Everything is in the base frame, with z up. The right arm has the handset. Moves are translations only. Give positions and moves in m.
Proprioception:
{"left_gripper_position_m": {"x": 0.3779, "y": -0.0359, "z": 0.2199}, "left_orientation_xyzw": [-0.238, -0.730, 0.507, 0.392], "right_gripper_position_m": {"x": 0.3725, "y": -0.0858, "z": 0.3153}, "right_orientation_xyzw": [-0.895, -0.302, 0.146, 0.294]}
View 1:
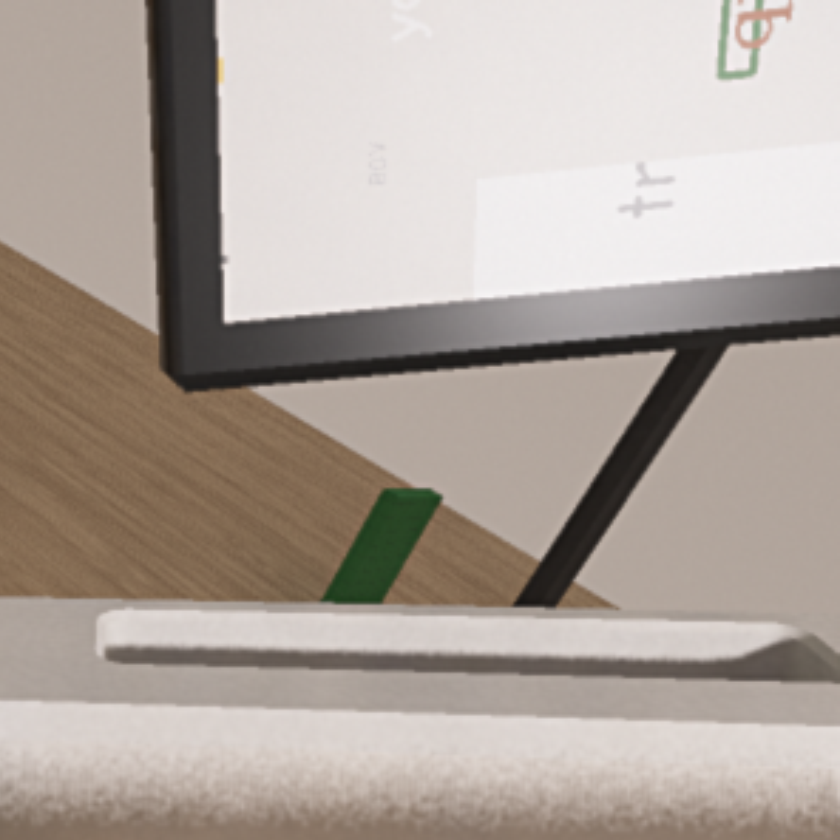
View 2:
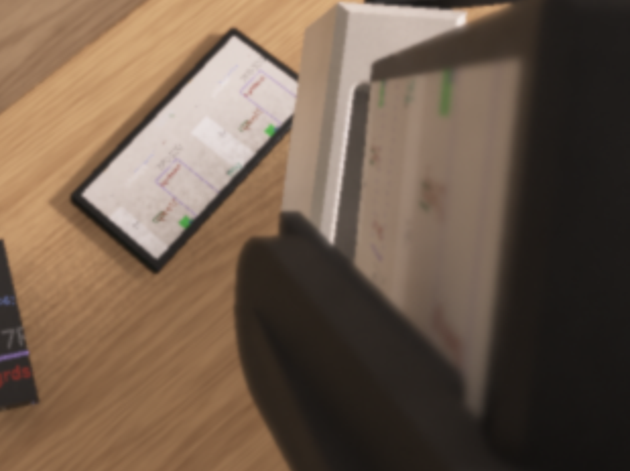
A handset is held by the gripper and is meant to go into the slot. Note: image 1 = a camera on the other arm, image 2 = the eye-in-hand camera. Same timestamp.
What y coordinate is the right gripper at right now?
-0.0858
